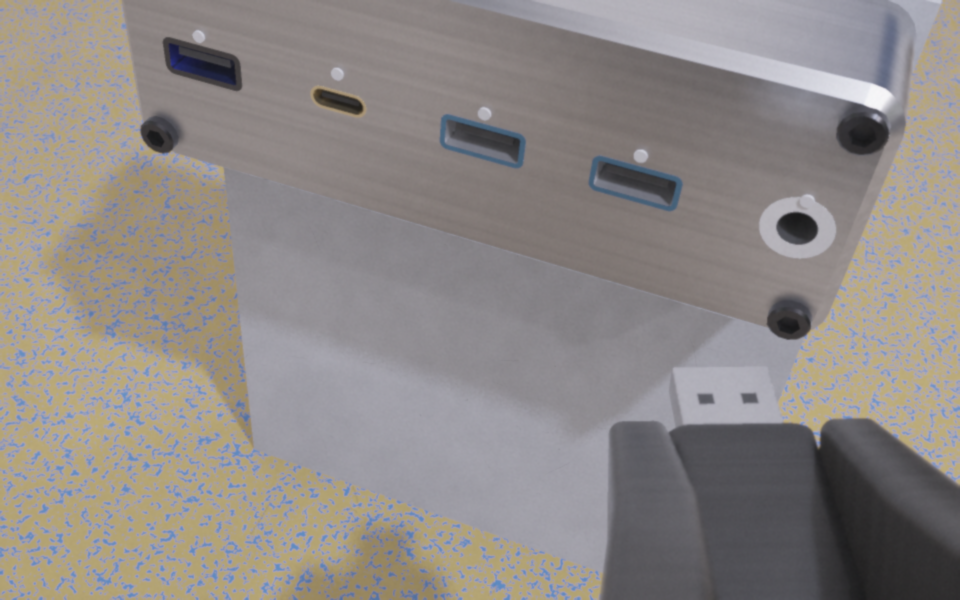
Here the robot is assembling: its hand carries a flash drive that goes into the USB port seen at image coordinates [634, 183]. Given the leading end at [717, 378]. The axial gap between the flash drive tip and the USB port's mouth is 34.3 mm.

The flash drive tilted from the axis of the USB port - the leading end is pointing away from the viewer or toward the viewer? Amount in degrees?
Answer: away, 4°
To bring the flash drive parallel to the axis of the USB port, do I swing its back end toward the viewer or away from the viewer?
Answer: away
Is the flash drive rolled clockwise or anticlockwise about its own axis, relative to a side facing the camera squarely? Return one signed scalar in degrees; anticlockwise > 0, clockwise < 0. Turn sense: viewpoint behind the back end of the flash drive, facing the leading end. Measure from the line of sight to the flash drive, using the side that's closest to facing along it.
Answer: -17
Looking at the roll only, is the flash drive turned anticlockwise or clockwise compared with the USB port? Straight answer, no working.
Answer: anticlockwise
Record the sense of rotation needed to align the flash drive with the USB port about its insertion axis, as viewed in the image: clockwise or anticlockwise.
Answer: clockwise
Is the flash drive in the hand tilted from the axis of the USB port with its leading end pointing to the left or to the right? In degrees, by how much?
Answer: left, 20°
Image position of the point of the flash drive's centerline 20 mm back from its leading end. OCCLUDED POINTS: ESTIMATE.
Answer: [747, 504]
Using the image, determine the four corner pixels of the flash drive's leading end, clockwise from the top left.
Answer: [671, 366], [767, 365], [762, 390], [668, 391]
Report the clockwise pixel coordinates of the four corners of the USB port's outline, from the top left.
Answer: [598, 160], [677, 181], [670, 206], [593, 185]
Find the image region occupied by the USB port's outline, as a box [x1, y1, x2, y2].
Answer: [593, 160, 677, 206]
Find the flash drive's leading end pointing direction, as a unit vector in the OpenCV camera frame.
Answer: [0.00, -0.65, 0.76]
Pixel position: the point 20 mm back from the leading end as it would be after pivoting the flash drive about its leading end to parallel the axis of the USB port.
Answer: [684, 497]
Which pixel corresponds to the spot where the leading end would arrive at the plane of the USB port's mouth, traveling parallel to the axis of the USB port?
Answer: [759, 223]
